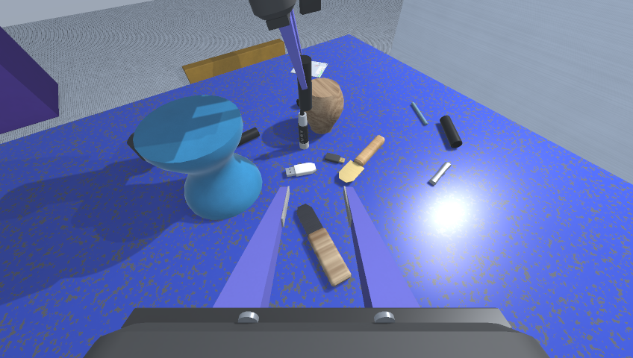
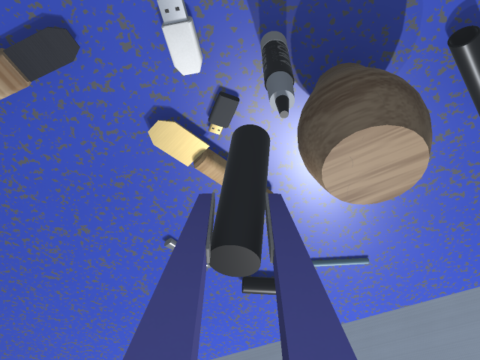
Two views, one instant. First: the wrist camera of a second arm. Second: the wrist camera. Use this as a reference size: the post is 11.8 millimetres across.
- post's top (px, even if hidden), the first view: [301, 107]
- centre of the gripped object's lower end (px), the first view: [305, 106]
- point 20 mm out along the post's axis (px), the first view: [300, 92]
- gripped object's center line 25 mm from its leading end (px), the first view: [304, 88]
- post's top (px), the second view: [284, 114]
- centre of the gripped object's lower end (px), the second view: [250, 140]
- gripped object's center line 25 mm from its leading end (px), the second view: [244, 183]
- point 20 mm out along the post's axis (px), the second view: [288, 145]
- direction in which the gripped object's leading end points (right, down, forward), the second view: [0.10, -0.67, 0.73]
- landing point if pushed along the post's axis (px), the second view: [250, 125]
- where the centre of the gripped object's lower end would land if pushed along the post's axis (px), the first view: [306, 114]
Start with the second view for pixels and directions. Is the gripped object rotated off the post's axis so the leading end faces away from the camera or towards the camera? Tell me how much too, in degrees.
1° away
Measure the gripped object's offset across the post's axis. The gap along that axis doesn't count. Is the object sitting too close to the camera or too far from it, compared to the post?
Too far
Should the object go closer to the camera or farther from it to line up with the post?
Closer
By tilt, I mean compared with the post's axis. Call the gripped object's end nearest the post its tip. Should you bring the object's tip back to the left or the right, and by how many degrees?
The left, 6°
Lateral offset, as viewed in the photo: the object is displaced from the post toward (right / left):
Left
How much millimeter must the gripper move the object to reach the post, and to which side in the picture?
14 mm to the right
